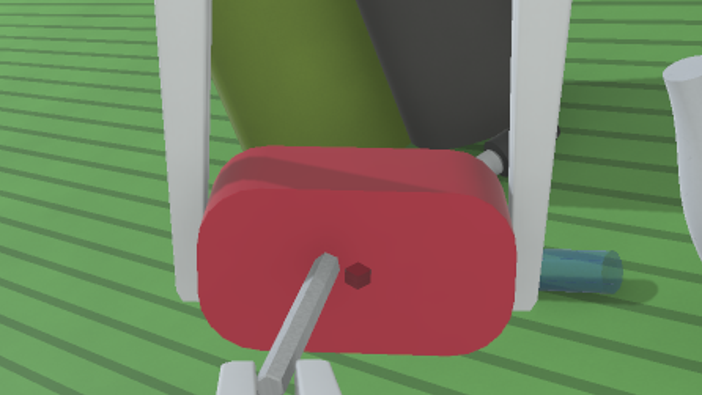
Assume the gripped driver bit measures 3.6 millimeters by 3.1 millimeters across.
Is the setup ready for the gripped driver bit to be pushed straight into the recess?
Not yet. Tilt the gripped driver bit's tail end 9.0° to the right, pivoting on its leading end. Twist it 11.3° clockwise, as seen from its tail end. Shift the gripped driver bit 4.1 mm to the right and 1.6 mm further from the camera. Then guide it straight in.
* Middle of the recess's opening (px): (357, 275)
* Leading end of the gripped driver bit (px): (327, 264)
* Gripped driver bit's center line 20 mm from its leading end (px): (296, 330)
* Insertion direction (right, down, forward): [0.06, -0.29, 0.95]
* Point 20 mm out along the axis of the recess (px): (355, 344)
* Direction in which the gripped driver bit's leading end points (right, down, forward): [0.22, -0.29, 0.93]

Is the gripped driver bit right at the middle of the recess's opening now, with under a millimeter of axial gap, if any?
Yes
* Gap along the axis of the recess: 0.4 mm
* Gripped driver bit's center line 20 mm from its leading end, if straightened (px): (322, 332)
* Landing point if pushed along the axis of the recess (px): (327, 262)
